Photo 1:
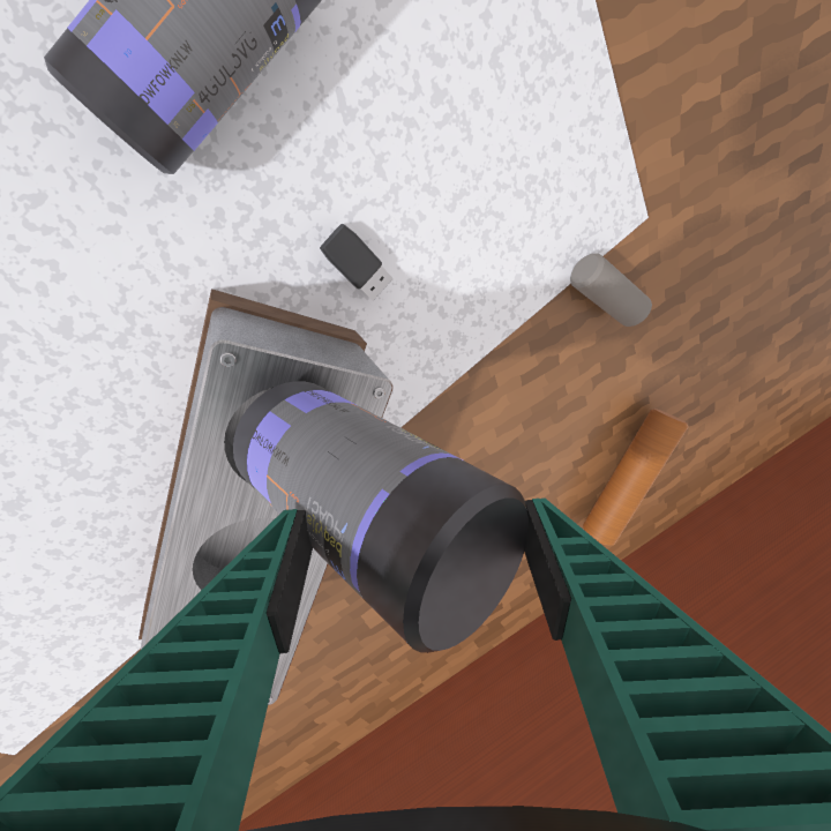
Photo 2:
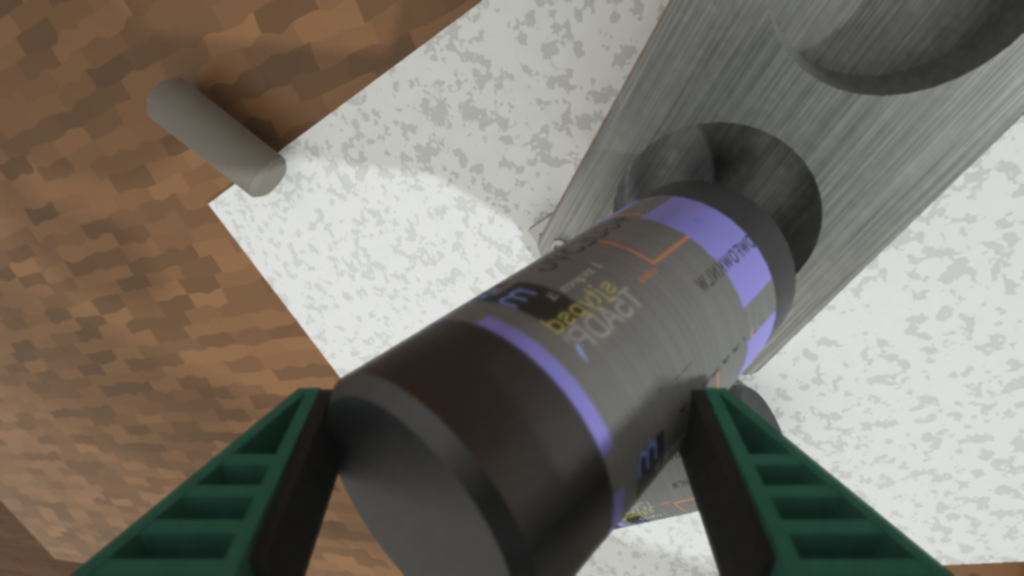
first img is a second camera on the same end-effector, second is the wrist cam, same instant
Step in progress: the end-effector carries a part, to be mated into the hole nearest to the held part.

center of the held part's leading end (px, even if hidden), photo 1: (289, 435)
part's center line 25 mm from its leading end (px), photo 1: (330, 465)
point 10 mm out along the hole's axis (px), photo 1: (294, 455)
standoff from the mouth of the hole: 7.9 mm
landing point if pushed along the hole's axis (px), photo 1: (286, 424)
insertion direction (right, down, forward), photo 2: [0.35, -0.49, 0.80]
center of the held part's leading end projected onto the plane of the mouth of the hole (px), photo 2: (707, 249)
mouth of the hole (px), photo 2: (710, 221)
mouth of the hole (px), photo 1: (290, 441)
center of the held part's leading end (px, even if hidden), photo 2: (703, 265)
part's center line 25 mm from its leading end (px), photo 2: (642, 317)
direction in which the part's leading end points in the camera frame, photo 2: [0.66, -0.41, 0.63]
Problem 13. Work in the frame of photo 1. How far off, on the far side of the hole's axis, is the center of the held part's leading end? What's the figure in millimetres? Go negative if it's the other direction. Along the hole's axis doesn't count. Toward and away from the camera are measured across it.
-6.7
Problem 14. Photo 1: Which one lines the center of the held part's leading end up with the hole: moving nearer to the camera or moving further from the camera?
further
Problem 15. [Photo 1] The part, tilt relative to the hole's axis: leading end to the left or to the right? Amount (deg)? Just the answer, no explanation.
20.6° left
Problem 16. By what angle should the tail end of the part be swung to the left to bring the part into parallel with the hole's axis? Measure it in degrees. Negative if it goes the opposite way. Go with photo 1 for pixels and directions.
20.6
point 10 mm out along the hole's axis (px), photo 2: (706, 241)
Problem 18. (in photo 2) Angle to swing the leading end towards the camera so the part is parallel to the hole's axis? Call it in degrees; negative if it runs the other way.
-1.0
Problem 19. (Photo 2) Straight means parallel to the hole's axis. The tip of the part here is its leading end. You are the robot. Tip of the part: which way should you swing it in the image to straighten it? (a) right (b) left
b
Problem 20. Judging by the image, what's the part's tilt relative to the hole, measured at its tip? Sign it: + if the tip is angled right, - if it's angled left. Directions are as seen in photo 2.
20.6°
